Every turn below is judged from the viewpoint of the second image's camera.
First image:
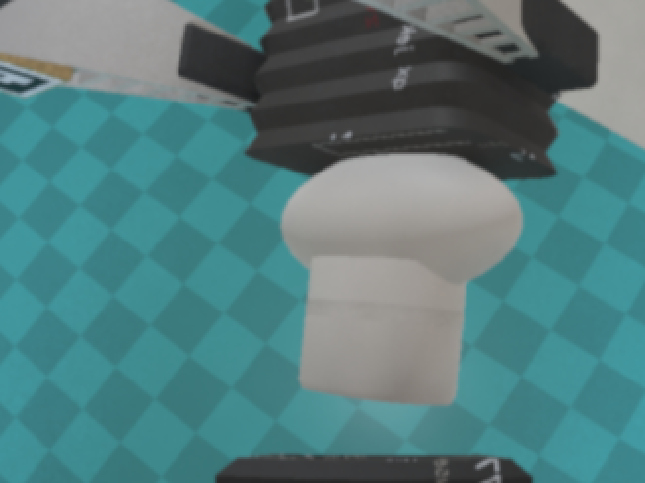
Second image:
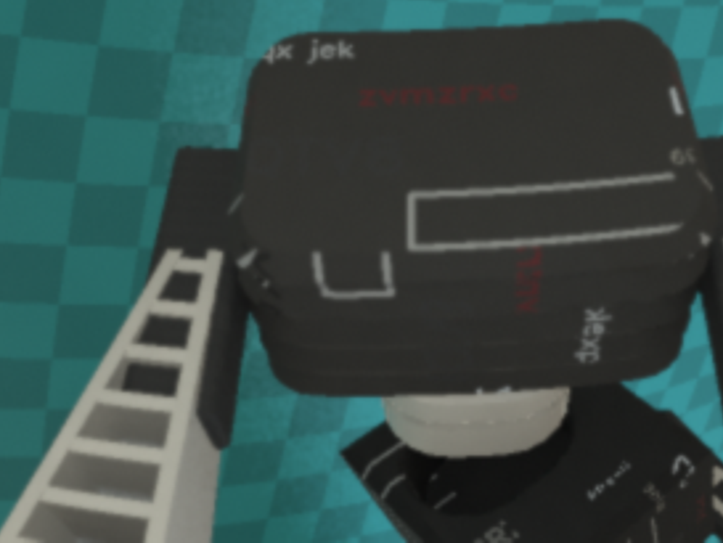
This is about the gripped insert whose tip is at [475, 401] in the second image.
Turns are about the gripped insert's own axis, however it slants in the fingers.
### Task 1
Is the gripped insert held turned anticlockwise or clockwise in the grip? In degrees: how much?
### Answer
2 degrees anticlockwise

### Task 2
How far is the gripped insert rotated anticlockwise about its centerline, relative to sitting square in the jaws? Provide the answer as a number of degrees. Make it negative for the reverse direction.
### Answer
2
